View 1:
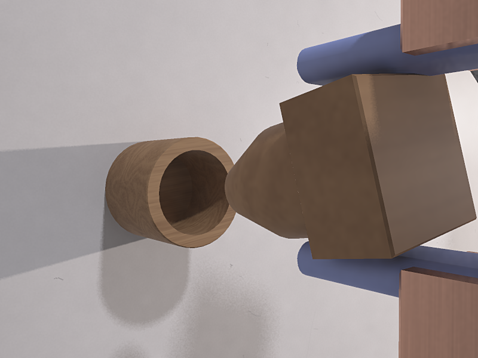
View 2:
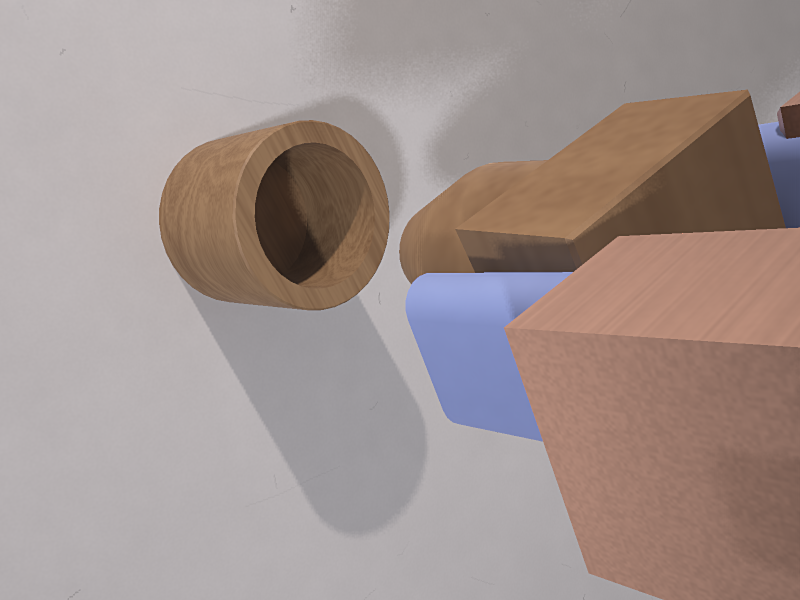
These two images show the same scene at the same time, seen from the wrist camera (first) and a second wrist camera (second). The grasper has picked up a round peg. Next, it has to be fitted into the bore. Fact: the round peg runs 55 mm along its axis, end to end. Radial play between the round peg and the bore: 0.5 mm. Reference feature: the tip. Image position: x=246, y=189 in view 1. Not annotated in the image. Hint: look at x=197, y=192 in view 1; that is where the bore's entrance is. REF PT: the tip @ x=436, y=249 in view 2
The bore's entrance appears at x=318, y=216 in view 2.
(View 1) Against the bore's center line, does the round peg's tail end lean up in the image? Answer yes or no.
Yes

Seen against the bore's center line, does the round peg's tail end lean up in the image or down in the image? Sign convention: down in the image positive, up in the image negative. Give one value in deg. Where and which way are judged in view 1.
-9

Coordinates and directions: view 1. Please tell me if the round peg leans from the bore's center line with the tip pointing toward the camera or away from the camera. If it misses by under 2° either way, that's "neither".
neither

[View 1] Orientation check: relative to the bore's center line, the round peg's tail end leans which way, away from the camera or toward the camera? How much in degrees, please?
1° toward

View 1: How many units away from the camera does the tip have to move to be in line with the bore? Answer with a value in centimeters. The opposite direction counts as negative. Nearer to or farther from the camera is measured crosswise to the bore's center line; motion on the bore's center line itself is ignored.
+0.67

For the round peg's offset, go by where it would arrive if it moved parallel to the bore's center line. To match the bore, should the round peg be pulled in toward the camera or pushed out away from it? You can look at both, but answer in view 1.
Pushed out

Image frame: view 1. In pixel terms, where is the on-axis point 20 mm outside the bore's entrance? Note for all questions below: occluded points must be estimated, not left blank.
x=231, y=195

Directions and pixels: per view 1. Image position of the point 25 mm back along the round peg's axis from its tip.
x=310, y=176

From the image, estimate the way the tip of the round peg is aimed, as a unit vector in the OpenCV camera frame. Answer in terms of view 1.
[-0.61, 0.14, 0.78]

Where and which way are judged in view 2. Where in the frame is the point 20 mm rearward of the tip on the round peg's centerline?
x=511, y=258

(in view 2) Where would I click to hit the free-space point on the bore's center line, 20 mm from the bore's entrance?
x=378, y=212

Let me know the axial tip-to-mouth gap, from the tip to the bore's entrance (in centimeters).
3.59

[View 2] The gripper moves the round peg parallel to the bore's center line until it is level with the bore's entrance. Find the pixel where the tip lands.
x=319, y=249

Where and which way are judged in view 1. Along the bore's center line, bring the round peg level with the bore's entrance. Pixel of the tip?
x=181, y=185
